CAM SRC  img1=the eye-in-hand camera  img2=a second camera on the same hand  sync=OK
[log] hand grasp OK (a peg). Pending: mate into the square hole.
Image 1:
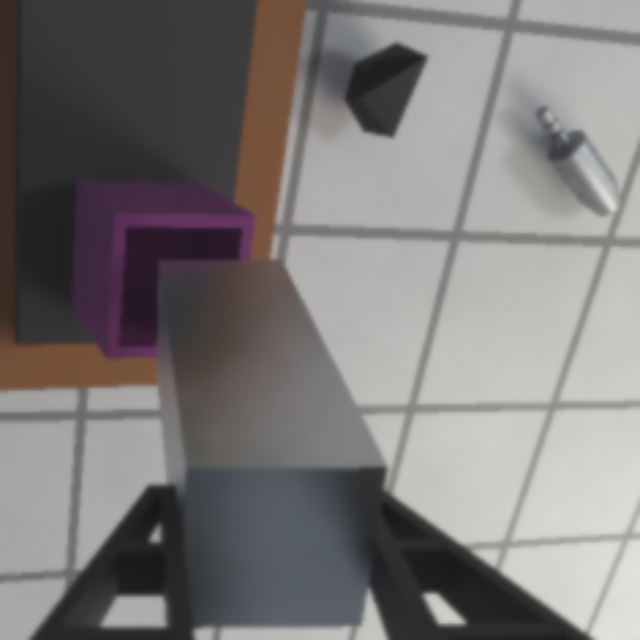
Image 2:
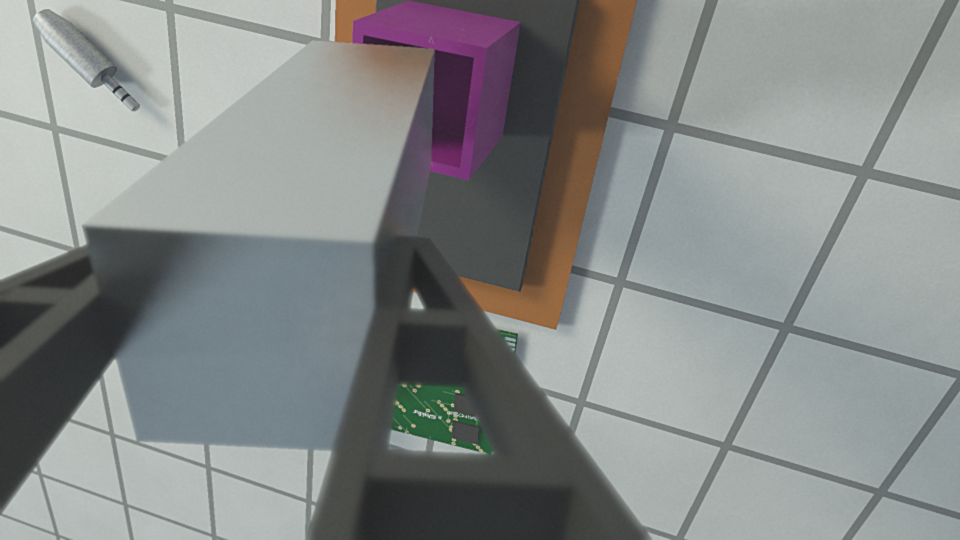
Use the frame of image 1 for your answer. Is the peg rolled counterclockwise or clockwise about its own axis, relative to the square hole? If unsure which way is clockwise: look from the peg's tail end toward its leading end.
counterclockwise
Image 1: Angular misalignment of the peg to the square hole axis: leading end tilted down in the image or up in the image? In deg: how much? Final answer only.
up, 1 deg
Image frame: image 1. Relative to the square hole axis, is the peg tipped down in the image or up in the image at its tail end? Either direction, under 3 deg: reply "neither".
neither
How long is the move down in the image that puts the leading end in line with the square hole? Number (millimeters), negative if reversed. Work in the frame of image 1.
-3
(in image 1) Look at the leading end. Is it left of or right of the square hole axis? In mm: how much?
right, 4 mm
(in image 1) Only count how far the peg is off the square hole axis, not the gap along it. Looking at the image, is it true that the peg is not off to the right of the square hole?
No
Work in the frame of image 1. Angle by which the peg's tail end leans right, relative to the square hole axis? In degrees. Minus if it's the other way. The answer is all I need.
-15
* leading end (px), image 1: (217, 319)
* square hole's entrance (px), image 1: (179, 288)
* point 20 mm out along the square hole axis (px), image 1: (210, 316)
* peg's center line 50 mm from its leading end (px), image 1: (244, 423)
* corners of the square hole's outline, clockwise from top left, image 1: (126, 226), (243, 227), (228, 344), (118, 347)
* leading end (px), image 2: (374, 105)
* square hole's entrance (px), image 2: (413, 103)
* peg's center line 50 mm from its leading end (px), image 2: (326, 195)
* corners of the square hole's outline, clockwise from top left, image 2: (363, 34), (474, 57), (459, 168), (358, 144)
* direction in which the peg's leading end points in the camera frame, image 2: [0.00, -0.49, 0.87]
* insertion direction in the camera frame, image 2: [0.25, -0.48, 0.84]
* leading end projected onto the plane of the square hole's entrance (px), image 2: (398, 89)
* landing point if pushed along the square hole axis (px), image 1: (195, 299)
